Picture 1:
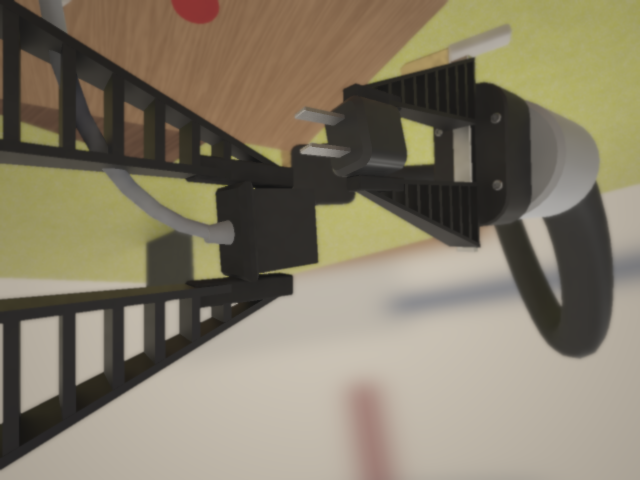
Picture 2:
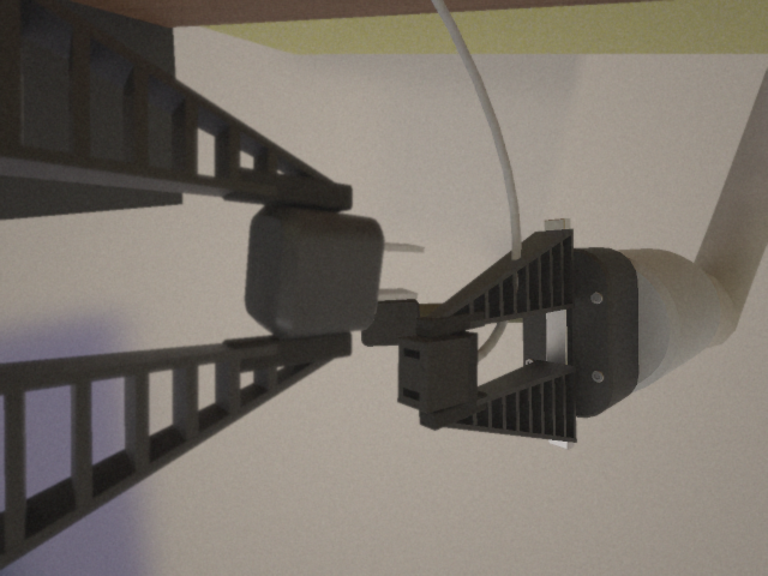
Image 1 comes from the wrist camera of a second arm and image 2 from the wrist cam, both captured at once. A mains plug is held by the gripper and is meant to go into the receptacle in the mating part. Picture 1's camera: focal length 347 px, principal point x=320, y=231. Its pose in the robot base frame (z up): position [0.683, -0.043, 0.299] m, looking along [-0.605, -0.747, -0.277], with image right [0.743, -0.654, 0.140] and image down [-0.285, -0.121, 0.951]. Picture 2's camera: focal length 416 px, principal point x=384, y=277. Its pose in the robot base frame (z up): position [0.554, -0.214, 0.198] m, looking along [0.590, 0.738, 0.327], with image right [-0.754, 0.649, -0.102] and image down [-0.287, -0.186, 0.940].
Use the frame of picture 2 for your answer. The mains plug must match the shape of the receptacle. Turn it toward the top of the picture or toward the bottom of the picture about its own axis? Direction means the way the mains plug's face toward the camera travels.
up

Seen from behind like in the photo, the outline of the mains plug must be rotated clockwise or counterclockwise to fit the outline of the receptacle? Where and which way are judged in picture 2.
counterclockwise

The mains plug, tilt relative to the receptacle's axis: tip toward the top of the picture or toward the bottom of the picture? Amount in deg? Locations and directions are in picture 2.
1 degree up

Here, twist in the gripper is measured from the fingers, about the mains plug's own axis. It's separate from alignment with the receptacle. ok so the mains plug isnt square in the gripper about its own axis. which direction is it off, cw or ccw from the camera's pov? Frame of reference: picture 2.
cw

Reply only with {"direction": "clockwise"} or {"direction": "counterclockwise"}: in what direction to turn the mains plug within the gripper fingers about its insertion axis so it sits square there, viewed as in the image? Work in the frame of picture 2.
{"direction": "counterclockwise"}

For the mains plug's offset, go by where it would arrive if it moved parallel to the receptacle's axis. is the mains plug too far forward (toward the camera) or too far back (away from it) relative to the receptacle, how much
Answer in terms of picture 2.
too far forward, 15.7 mm

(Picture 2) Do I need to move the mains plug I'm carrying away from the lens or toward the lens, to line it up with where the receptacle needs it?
I need to move it away from the lens.
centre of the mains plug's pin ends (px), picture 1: x=302, y=130
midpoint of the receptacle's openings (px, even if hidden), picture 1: x=303, y=226
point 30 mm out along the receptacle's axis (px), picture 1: x=370, y=220
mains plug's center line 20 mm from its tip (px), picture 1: x=344, y=136
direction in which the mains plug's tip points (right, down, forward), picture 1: [-0.77, 0.06, -0.64]
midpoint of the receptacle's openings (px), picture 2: x=411, y=373
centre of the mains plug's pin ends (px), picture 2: x=414, y=270
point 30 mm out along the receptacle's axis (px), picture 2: x=329, y=389
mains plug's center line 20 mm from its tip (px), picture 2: x=355, y=270
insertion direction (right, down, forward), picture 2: [0.77, 0.01, 0.64]
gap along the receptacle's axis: 9.8 mm
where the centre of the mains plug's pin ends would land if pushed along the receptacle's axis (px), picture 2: x=438, y=271
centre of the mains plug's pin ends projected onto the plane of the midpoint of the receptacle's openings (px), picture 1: x=277, y=126

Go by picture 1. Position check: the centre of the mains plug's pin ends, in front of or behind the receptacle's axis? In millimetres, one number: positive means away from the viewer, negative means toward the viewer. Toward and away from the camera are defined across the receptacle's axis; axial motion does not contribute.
15.1

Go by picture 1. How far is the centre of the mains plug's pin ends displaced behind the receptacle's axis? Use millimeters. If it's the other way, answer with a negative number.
15.1
